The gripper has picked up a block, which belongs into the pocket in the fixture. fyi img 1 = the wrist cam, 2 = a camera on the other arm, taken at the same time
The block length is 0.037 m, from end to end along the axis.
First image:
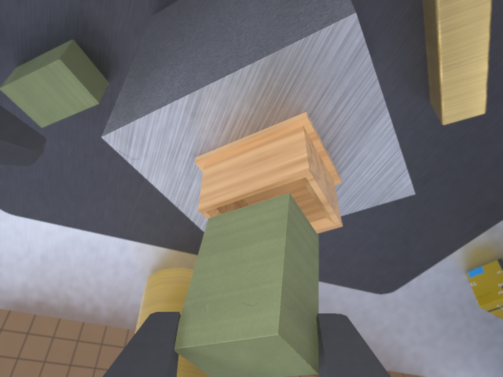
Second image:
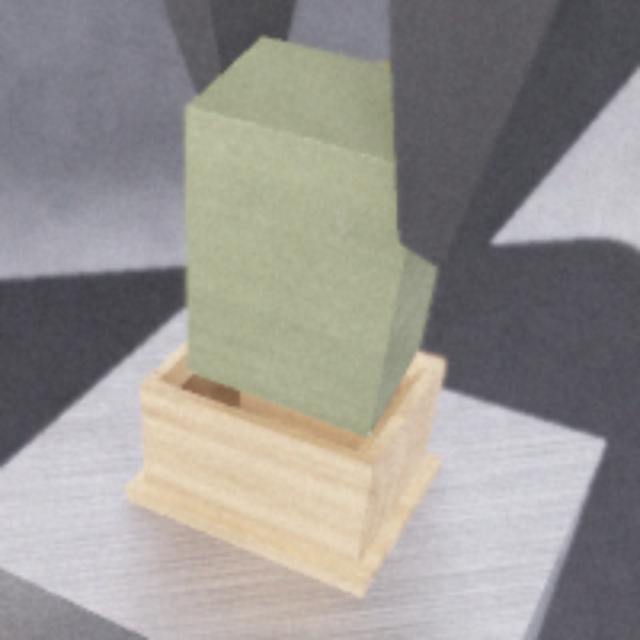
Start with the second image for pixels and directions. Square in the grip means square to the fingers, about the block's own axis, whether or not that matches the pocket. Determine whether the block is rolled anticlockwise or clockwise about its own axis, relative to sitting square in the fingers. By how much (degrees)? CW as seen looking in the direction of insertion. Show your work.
Across its leading end, its midline runs from [219, 331] to [394, 393]
Square in the fingers, that would run from [251, 308] to [362, 421]
So it's rolled about 31° anticlockwise
=> anticlockwise, 31 deg
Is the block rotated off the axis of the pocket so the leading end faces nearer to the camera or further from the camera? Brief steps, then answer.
If it were straight, the block would be seen about 56° from end-on
It's seen about 48° from end-on
Its tail end leans 56 - 48 = 8° nearer to the camera, so its leading end points further from the camera
=> further
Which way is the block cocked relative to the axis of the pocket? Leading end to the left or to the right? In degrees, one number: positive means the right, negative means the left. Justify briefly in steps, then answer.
Leading end at [304, 361]
30 mm back along its center line: [327, 156]
If it were straight, that would be at [324, 137]
The difference has a component of 4.5 px to the right
At about 9.21 px/mm, that's 4.5 / 9.21 = 0.5 mm
Its tail end leans asin(0.5 / 30) = 1° that way, so its leading end points to the left
=> -1
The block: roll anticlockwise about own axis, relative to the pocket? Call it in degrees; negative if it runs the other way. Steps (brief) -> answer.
Across its leading end, its midline runs from [219, 331] to [394, 393]
Matched to the pocket, that would run from [220, 329] to [393, 396]
So it's rolled about 2° anticlockwise
=> +2
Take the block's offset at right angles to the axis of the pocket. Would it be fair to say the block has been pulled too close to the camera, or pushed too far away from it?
pulled
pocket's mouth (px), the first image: [272, 218]
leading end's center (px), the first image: [263, 226]
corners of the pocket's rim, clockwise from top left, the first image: [215, 213], [301, 184], [327, 223], [247, 246]
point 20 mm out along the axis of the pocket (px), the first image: [274, 282]
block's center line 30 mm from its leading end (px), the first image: [248, 330]
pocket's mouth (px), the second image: [295, 371]
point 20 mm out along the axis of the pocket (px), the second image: [307, 236]
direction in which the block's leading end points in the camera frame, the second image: [0.00, 0.67, 0.74]
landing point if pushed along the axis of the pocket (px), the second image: [302, 382]
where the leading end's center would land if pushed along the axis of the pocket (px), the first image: [263, 216]
